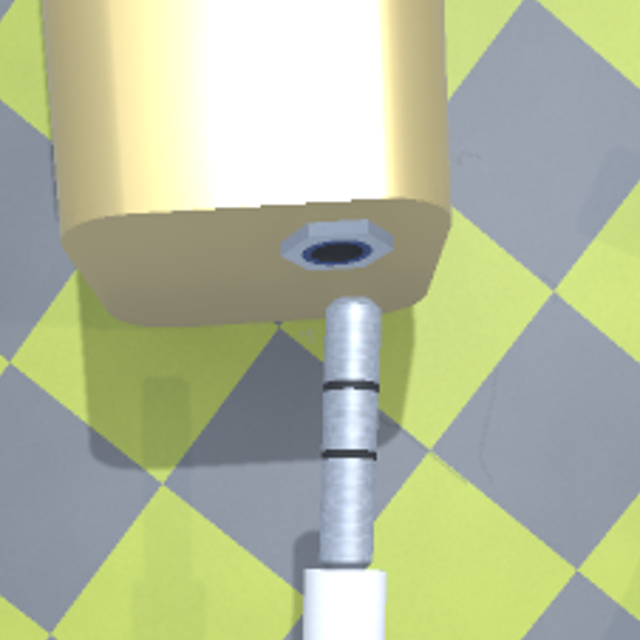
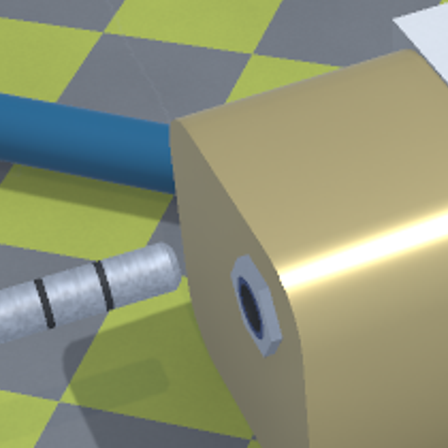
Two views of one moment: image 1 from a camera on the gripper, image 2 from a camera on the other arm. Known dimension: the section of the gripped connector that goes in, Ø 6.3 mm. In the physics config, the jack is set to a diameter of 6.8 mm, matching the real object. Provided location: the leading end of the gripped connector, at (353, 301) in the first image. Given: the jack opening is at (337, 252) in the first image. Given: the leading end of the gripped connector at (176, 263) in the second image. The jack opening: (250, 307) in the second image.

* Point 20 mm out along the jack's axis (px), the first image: (345, 417)
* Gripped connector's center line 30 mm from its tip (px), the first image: (345, 570)
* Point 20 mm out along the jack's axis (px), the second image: (107, 357)
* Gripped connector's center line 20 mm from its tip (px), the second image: (20, 310)
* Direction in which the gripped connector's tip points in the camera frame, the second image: [0.93, -0.28, 0.23]
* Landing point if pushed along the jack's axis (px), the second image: (246, 240)
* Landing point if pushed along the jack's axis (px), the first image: (349, 212)
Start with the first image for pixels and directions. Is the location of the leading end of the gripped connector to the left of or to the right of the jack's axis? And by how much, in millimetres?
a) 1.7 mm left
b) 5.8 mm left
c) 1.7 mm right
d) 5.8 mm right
c
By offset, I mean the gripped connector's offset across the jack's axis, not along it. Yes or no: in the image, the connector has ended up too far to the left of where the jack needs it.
No
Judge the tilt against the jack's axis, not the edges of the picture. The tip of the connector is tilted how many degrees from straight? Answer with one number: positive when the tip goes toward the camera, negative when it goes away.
+2°
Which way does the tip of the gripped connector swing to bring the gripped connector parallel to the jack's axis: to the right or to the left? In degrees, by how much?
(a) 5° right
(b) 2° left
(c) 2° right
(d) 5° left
d
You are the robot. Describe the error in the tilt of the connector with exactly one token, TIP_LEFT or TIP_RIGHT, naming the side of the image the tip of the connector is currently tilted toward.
TIP_RIGHT
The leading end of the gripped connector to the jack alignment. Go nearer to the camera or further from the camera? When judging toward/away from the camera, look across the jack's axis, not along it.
Further
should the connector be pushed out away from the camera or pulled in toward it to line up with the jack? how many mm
pushed out away from the camera, 13.0 mm
